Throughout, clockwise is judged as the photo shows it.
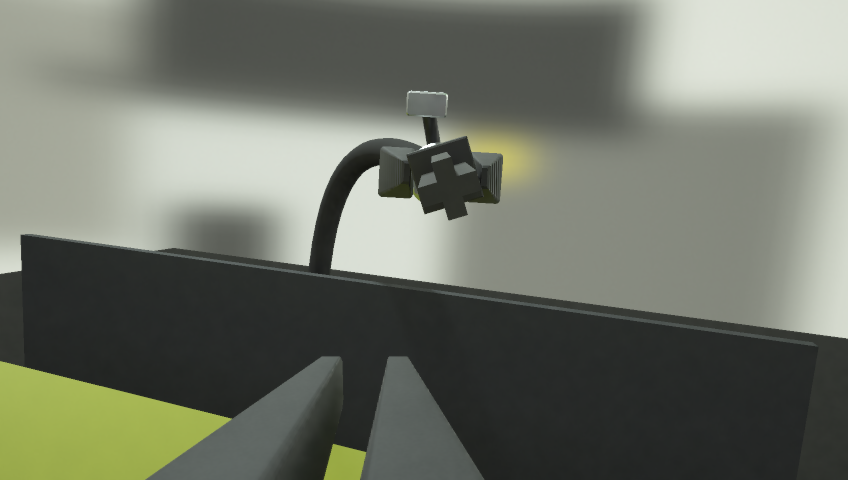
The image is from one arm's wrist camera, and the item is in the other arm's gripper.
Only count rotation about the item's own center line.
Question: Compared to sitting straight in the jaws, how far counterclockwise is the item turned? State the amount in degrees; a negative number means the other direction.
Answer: 20

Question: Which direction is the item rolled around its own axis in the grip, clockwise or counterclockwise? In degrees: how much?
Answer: 20° counterclockwise
